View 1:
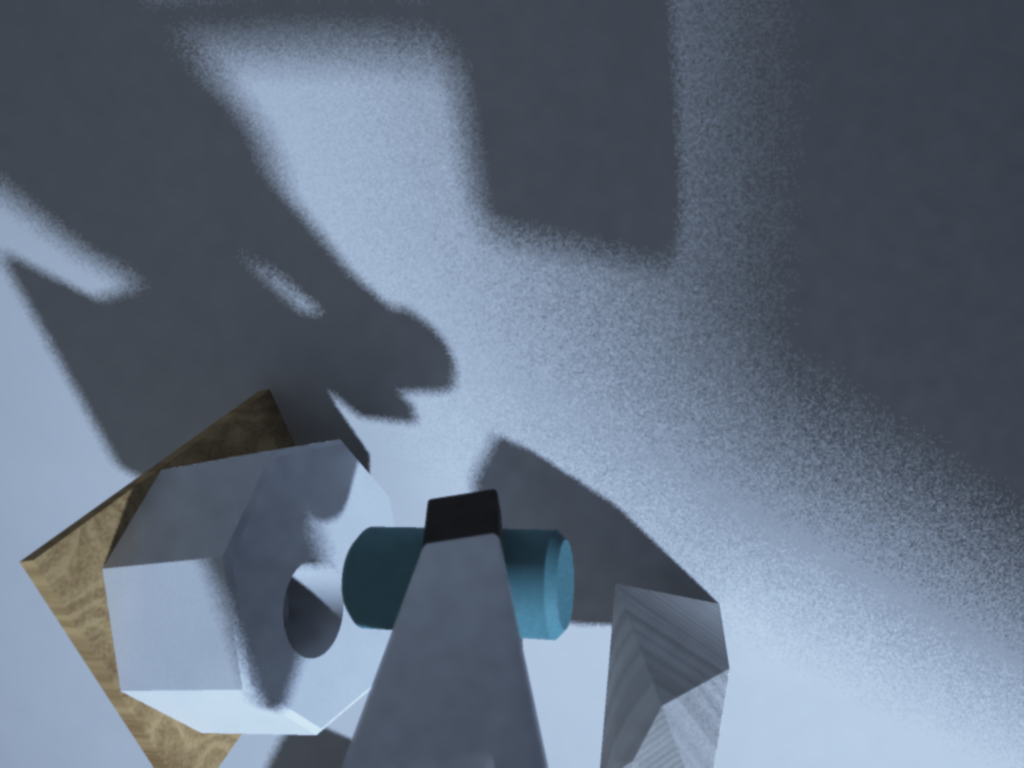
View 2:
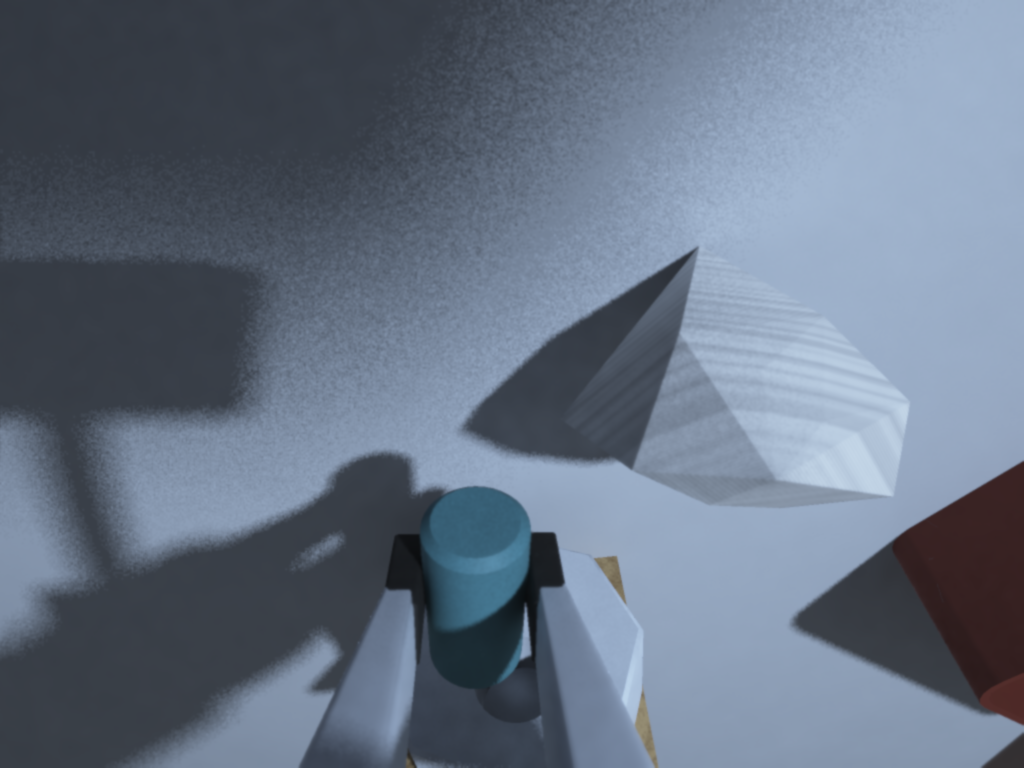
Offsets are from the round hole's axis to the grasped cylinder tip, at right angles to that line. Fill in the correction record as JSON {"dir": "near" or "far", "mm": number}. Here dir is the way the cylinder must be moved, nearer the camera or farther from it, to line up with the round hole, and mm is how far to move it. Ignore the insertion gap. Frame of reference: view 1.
{"dir": "far", "mm": 5.2}
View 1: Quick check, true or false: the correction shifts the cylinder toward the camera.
False
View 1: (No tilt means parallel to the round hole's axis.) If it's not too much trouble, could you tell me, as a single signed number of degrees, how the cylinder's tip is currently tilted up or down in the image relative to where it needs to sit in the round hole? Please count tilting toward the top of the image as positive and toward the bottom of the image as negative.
+6°
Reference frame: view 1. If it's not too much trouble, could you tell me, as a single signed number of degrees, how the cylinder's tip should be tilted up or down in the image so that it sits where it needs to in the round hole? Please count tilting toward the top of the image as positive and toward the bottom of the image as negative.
-6°
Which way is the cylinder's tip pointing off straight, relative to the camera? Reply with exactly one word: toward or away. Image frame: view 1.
toward
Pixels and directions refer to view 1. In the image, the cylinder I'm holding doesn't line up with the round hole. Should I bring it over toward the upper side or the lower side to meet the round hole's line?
lower
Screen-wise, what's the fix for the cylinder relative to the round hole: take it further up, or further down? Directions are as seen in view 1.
Take it further down on the screen.
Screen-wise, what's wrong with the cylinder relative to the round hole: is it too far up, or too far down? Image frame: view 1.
It's too far up on the screen.
